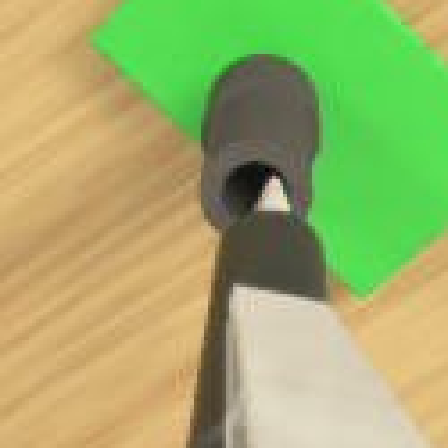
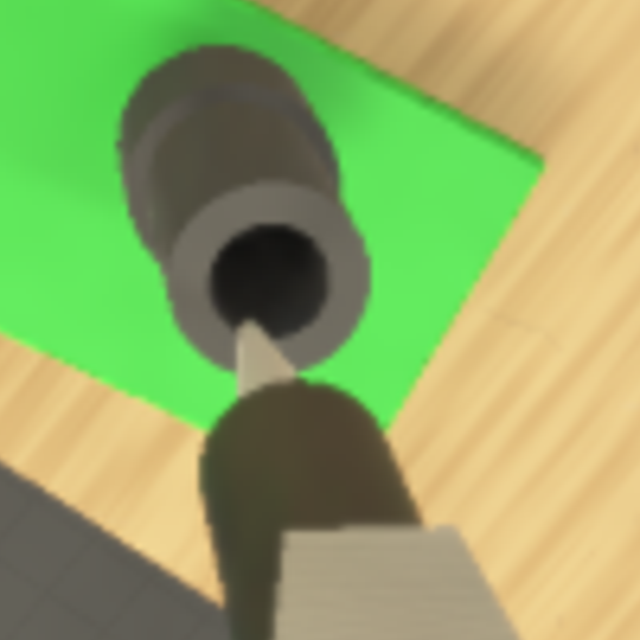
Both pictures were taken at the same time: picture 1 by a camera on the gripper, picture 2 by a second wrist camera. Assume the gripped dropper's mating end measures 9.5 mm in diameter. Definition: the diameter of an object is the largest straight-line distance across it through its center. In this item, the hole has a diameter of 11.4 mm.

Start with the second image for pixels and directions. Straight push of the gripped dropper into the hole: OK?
Not yet. Move the gripped dropper 3.3 mm right and 2.8 mm to the near side. Then push it straight in.
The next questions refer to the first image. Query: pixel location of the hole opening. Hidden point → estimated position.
(255, 193)
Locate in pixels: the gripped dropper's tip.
(274, 183)
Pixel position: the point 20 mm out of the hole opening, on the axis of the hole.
(251, 239)
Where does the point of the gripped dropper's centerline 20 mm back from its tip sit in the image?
(272, 227)
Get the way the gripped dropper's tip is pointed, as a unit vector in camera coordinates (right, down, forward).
[0.09, -0.30, 0.95]
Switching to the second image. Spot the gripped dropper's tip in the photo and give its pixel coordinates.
(249, 332)
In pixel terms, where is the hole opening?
(269, 282)
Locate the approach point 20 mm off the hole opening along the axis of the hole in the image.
(297, 355)
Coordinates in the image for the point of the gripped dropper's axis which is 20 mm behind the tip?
(275, 412)
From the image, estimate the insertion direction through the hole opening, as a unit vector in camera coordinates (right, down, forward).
[-0.09, -0.29, 0.95]
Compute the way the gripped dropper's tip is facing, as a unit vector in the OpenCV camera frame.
[-0.09, -0.30, 0.95]
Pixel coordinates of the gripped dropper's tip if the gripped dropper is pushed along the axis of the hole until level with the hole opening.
(245, 321)
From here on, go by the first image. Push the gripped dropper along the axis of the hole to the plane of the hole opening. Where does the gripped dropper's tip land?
(274, 177)
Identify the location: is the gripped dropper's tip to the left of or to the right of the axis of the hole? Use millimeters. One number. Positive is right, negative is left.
3.0
